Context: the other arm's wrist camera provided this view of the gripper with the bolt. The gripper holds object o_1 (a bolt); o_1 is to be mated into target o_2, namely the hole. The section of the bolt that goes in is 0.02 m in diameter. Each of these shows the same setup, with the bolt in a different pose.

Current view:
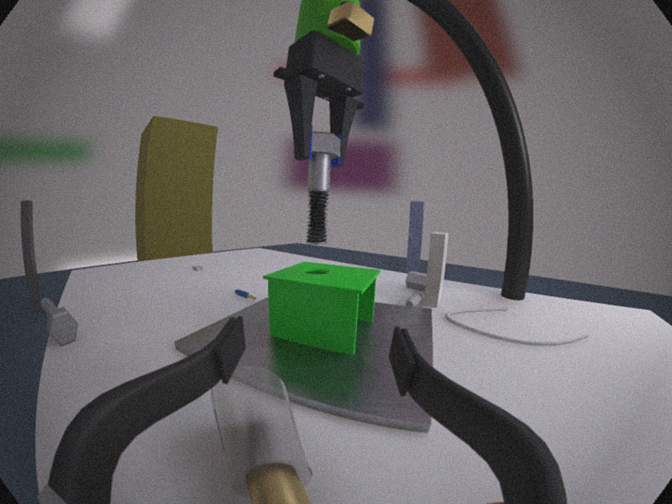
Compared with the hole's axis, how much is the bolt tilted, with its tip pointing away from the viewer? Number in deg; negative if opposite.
0
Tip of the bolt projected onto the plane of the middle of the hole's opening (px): (315, 271)

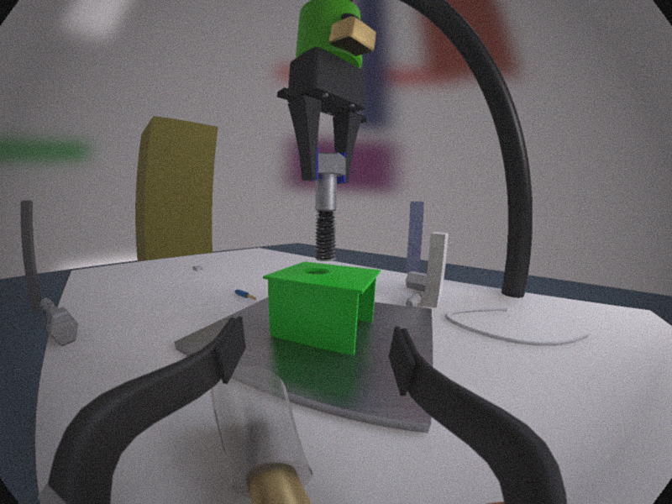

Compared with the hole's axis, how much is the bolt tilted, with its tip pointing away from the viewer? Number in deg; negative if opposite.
+2
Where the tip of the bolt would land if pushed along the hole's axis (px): (325, 269)

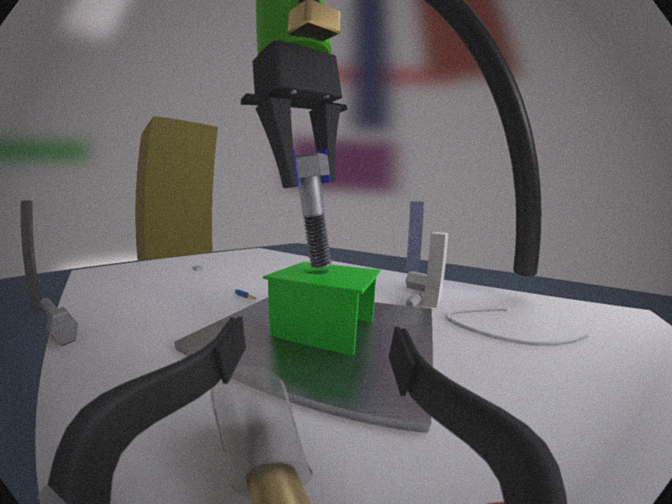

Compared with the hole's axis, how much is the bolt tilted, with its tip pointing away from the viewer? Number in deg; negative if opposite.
+7
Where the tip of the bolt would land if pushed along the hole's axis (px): (320, 271)

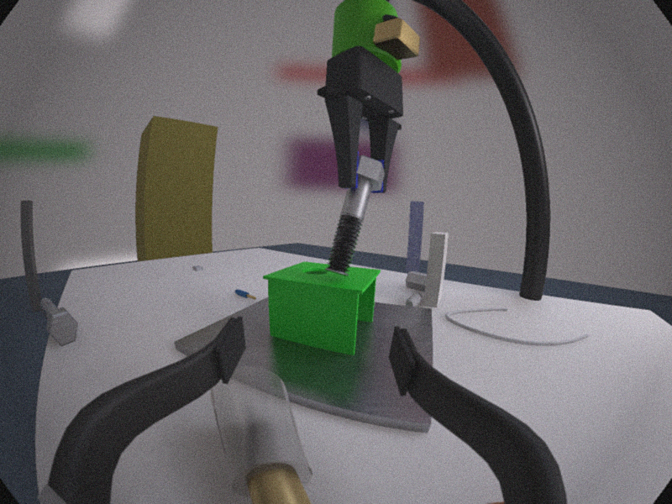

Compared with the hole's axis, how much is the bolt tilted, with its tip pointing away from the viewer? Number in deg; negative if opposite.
-14
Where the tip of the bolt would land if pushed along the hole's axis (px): (336, 280)

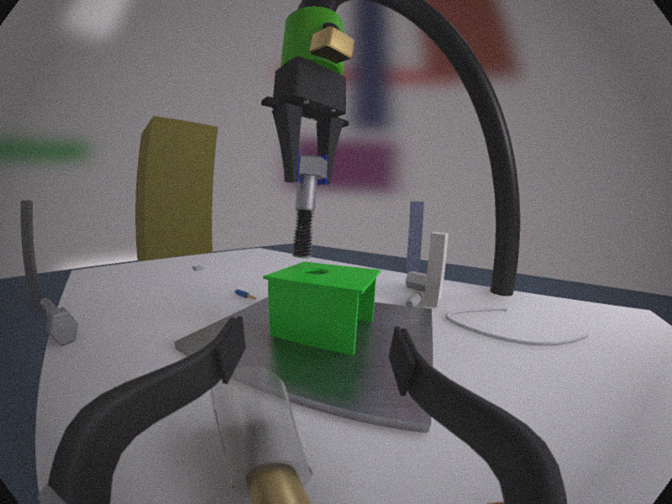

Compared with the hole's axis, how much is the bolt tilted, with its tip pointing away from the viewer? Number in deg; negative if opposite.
-1
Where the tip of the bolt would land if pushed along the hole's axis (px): (301, 266)

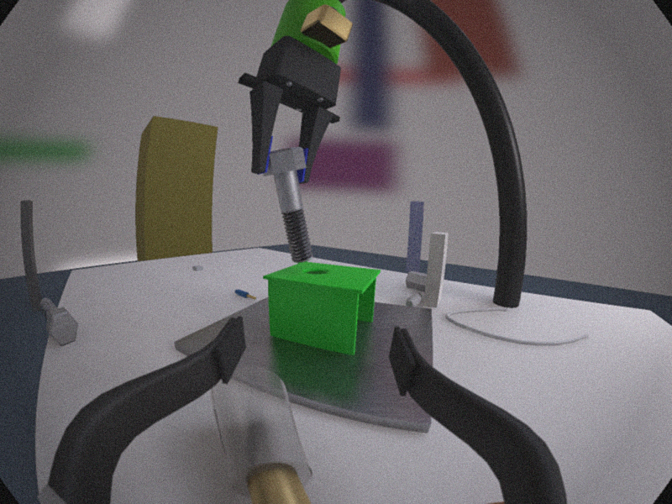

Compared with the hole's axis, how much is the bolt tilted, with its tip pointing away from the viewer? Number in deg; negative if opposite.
+12
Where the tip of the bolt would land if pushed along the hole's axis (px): (302, 270)

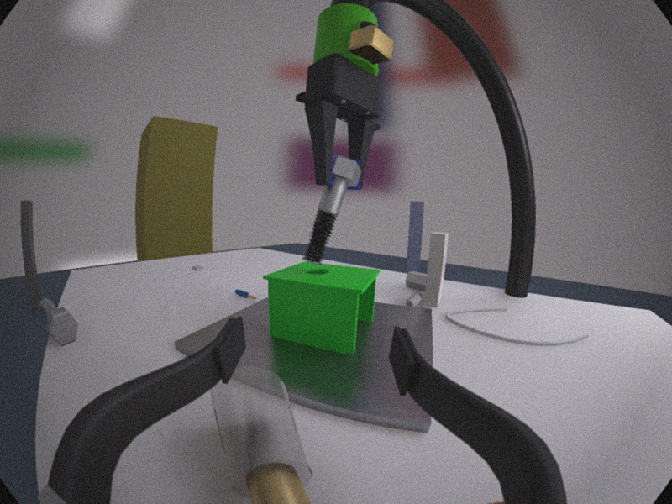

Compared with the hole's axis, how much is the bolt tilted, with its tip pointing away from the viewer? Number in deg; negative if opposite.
-8
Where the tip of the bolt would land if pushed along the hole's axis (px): (311, 271)

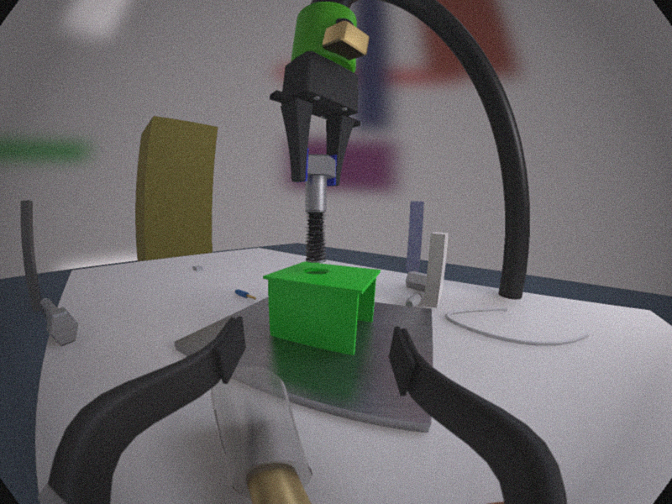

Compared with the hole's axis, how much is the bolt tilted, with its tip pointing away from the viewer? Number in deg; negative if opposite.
-2
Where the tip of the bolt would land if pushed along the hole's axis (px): (315, 269)
